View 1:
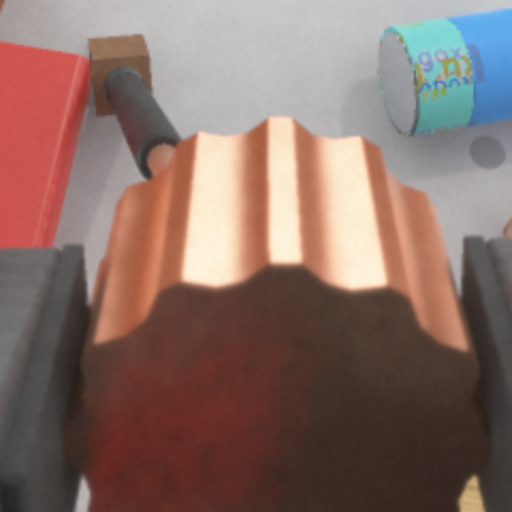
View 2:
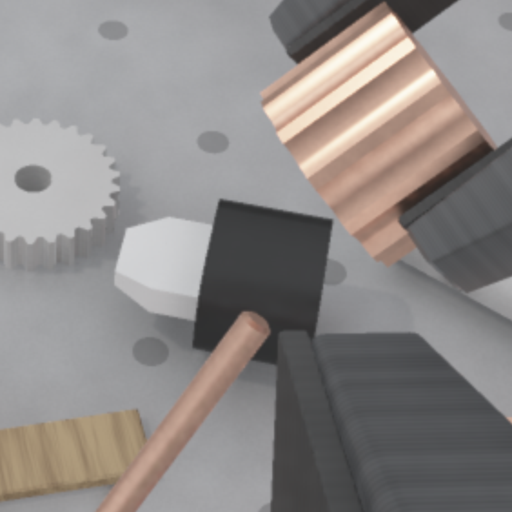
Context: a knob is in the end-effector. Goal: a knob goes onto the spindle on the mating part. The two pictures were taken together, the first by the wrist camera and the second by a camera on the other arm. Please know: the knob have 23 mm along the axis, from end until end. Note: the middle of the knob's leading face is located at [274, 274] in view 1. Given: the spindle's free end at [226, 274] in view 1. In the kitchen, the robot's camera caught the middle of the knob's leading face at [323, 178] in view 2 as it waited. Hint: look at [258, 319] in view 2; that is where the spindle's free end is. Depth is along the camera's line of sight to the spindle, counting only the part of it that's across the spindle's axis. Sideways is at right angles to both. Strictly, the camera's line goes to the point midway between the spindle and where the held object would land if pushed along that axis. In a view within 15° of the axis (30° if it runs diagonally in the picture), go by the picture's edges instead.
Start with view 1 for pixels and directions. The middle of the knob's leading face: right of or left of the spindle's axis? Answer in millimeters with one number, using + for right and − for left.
4.1

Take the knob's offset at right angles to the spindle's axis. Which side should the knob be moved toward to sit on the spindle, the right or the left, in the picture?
left

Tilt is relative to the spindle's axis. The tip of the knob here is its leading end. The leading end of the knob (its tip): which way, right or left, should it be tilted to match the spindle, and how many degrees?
Left, 17.1°

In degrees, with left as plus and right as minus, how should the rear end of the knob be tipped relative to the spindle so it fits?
-17.1°

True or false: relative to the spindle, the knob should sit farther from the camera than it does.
True

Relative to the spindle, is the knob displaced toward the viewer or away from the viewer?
Toward the viewer

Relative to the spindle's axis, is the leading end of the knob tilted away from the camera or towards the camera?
Towards

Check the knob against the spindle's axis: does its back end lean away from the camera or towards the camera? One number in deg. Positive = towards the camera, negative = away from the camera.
-8.5

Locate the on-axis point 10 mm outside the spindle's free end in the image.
[241, 303]

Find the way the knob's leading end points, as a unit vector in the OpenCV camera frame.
[-0.01, -0.38, 0.93]

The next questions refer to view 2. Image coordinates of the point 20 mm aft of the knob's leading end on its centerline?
[435, 99]

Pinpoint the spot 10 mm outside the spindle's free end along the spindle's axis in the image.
[294, 270]

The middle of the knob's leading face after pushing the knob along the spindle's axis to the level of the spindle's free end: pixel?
[225, 312]

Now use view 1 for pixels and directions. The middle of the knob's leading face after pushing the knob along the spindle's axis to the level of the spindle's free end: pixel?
[226, 204]
